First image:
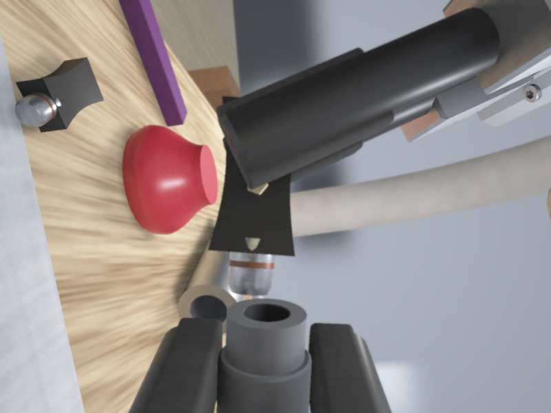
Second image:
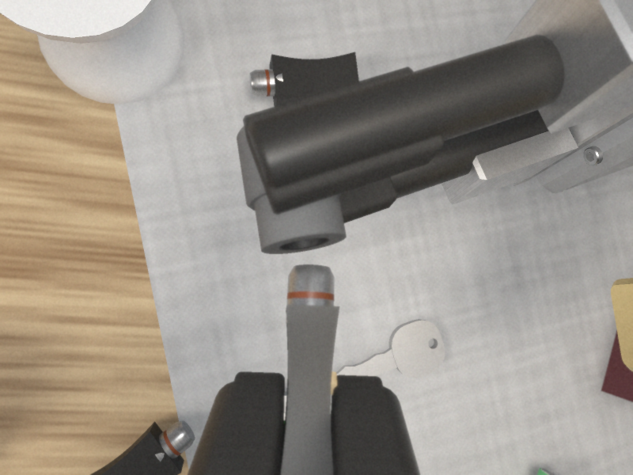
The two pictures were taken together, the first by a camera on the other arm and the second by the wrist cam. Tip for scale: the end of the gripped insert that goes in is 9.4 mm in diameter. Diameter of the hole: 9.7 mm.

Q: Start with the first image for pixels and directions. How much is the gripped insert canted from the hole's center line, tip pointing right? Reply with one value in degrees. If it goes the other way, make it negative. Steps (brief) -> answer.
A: Tip at [249, 293]
20 mm back along its center line: [257, 197]
If it were straight, that would be at [253, 197]
The difference has a component of 3.4 px right
At about 4.83 px/mm, that's 3.4 / 4.83 = 0.7 mm
Its rear end leans asin(0.7 / 20) = 2° that way, so its tip points left
So: -2
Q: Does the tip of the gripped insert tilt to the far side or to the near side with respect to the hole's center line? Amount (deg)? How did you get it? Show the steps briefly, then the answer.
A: If it were straight, the gripped insert would be seen about 71° from end-on
It's seen about 83° from end-on
Its rear end leans 83 - 71 = 12° to the far side, so its tip points to the near side
So: 12 degrees to the near side
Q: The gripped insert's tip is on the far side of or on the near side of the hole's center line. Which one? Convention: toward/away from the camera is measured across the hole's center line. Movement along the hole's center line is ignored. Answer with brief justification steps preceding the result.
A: The first image: tip at [249, 293], hole at [266, 312]
The second image: tip at [311, 267], hole at [304, 244]
Let g be the gap along the axis, d the offset away from the first image's camera, and s the offset to the right in the first image
s ≈ -3.8 mm
In the first image it looks 3.7 mm out along the axis: 0.93 g + 0.37 d + 0.01 s = 3.7
In the second image it looks 0.7 mm across the axis (right is positive): -1.0 d + 0.05 s = 0.7
Solving: g = 4.4 mm, d = -0.9 mm
So: near side
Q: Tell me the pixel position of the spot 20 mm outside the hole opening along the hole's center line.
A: [270, 218]
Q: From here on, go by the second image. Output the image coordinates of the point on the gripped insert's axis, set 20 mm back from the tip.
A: [308, 370]
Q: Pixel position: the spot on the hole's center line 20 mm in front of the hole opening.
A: [321, 347]
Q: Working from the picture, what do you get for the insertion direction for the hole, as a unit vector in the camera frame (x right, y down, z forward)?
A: [-0.17, -0.97, 0.19]
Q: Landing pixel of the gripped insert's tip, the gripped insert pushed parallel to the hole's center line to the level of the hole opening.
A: [308, 246]
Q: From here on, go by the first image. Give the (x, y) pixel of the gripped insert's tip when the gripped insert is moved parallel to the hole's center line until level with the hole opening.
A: [248, 313]
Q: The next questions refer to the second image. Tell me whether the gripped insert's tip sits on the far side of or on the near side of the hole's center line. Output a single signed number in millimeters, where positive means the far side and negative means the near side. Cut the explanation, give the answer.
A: 3.8
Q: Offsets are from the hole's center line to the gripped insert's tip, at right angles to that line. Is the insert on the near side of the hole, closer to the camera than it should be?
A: No
